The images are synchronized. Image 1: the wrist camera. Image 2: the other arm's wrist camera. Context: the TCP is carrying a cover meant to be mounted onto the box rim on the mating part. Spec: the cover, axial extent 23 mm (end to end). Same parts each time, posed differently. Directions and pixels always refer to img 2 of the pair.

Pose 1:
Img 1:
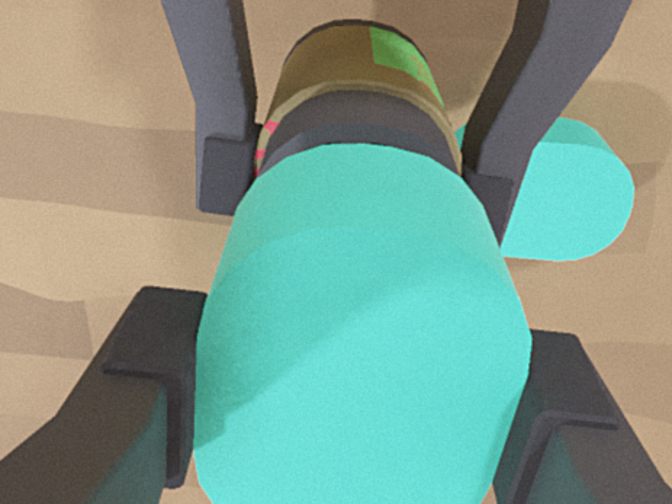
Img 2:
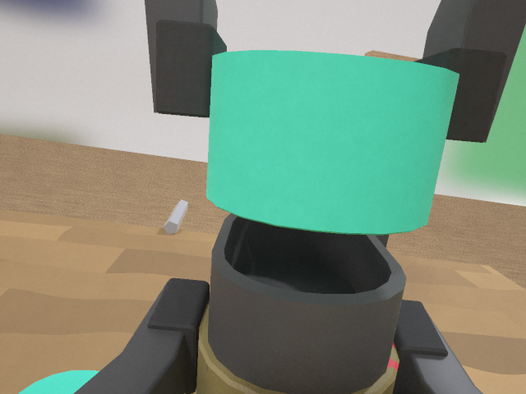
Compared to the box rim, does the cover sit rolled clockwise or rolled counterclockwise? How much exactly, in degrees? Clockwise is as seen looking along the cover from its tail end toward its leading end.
0°
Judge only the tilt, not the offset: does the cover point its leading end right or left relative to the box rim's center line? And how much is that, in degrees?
0°
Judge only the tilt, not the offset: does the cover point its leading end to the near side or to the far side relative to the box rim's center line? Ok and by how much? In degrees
0°
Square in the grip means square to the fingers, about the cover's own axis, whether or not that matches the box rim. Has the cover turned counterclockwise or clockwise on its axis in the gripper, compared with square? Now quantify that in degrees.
0°
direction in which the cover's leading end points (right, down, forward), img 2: [-0.09, 0.96, 0.26]

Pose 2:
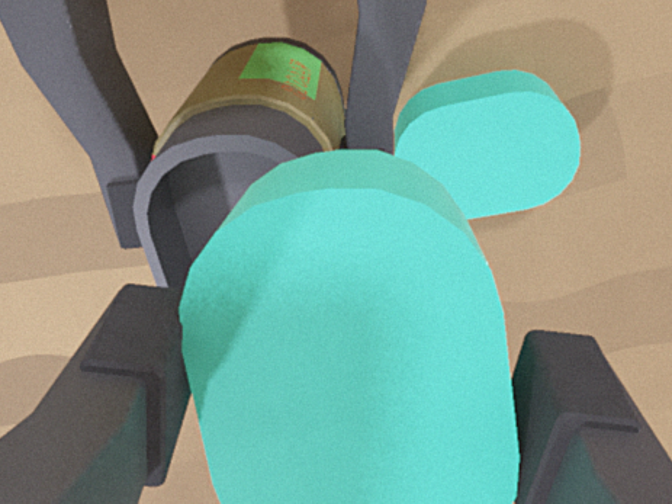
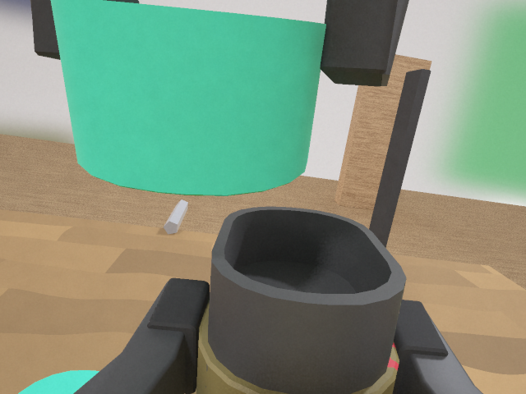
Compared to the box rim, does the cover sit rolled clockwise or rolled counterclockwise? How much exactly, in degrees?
0°
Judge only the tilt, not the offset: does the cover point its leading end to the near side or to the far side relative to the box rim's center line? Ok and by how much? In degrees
far side, 12°
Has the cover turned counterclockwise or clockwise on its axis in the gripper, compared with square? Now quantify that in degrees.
counterclockwise, 16°
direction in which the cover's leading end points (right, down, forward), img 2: [-0.09, 0.89, 0.45]

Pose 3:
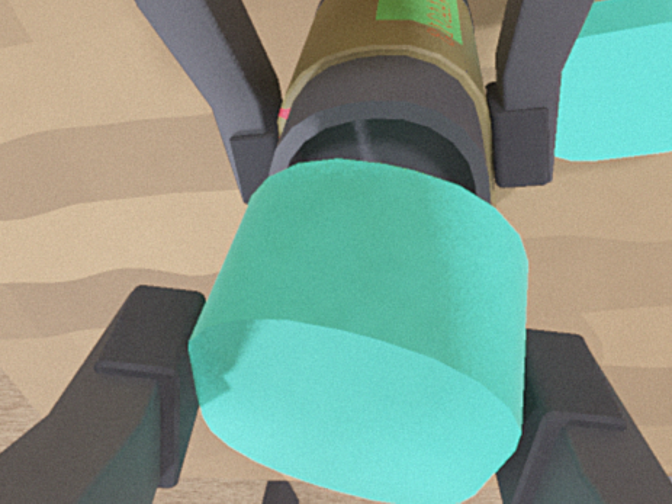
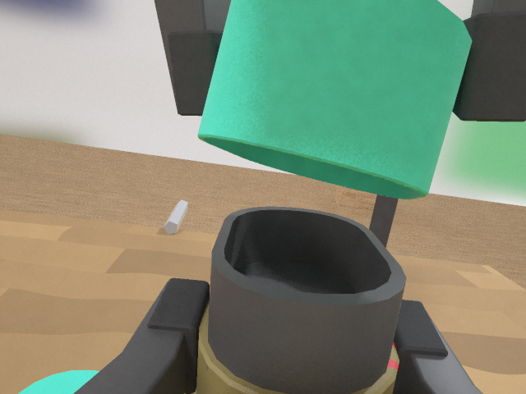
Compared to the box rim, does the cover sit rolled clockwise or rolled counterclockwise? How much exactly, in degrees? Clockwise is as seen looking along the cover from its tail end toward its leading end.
clockwise, 18°
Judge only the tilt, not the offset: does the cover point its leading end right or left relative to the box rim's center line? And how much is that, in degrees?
left, 8°
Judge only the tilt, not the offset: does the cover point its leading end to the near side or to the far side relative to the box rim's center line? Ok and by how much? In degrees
near side, 13°
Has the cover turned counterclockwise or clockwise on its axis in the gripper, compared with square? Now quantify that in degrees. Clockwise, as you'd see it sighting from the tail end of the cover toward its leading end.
counterclockwise, 2°
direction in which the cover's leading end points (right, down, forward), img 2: [-0.26, 0.97, 0.05]
